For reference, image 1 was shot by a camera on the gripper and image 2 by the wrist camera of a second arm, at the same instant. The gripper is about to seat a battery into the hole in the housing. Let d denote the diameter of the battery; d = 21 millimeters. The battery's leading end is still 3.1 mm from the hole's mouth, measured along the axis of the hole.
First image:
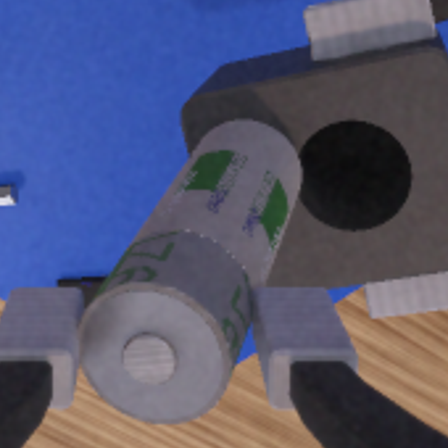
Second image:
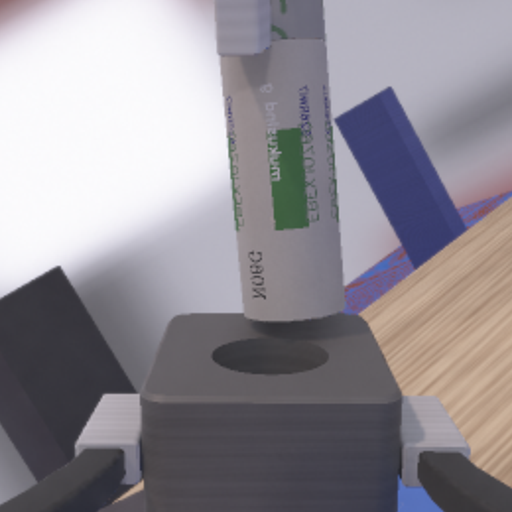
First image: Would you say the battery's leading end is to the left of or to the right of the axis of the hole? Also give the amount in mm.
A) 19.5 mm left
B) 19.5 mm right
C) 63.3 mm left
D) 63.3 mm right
A
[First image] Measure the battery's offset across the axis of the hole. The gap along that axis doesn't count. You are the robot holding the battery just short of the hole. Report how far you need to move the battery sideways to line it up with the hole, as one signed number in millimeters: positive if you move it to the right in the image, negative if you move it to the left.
+19.5 mm
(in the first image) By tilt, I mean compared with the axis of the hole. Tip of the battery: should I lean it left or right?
Left.
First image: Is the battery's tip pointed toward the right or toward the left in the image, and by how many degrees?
Toward the right, 3°
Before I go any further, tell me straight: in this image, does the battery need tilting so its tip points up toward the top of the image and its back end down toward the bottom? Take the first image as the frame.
No
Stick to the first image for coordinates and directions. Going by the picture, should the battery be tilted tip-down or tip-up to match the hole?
tip-down
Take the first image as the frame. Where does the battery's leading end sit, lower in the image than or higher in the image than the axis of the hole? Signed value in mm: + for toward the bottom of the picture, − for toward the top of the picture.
-0.4
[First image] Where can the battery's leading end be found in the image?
(246, 171)
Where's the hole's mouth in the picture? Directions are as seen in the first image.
(352, 176)
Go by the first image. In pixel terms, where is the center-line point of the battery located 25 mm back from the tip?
(220, 222)
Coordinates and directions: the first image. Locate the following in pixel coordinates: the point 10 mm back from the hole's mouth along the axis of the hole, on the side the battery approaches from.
(350, 190)
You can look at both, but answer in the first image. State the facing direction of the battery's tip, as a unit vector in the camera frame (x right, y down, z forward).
[0.30, -0.32, 0.90]
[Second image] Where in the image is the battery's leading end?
(294, 312)
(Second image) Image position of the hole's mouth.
(269, 354)
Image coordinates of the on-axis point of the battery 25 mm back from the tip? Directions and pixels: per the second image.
(284, 190)
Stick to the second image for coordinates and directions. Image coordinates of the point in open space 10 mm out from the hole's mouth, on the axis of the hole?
(270, 302)
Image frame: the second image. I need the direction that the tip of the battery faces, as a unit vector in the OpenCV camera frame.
[0.10, 0.98, 0.16]
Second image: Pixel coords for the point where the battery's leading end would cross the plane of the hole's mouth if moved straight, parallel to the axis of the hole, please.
(294, 326)
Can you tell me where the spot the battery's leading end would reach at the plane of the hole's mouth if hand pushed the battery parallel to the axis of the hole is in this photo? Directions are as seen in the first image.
(248, 167)
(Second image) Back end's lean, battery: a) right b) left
b
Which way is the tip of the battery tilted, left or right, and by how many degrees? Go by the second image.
Right, 5 degrees
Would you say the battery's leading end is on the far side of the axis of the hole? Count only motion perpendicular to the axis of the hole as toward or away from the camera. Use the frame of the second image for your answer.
yes
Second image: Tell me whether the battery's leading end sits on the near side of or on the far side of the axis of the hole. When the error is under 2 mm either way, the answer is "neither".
far side
